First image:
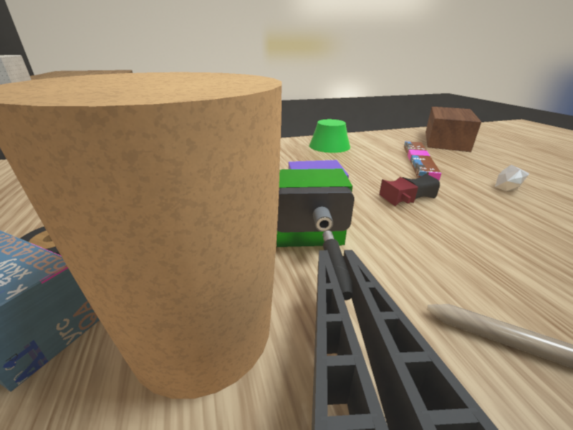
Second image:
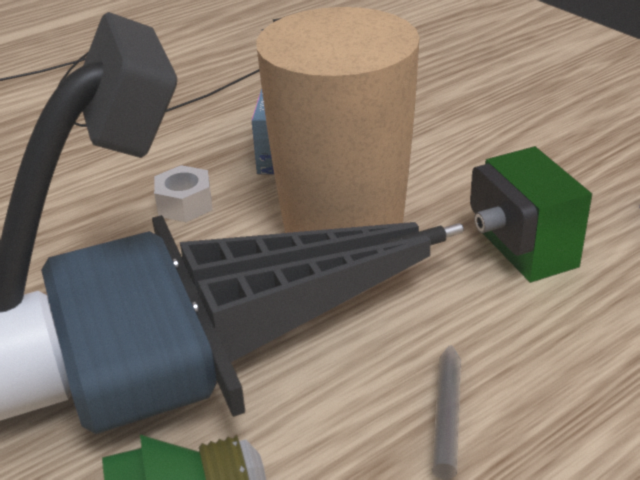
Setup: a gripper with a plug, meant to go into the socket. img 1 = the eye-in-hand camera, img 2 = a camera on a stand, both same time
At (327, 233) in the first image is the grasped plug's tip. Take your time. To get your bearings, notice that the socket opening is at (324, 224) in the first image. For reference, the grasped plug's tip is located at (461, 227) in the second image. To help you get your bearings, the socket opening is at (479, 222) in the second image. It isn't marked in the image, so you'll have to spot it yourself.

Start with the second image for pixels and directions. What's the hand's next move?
It's lined up and straight, so push it straight in.
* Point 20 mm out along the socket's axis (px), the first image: (330, 243)
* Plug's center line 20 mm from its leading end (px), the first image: (333, 255)
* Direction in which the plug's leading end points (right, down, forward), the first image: [-0.05, -0.51, 0.86]
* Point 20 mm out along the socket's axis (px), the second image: (445, 232)
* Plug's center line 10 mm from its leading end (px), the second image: (444, 232)
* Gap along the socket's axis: 11 mm
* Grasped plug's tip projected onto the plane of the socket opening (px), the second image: (479, 222)
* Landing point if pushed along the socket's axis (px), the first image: (324, 224)
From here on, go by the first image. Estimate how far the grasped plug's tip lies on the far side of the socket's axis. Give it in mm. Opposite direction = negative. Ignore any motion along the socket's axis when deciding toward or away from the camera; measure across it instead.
0
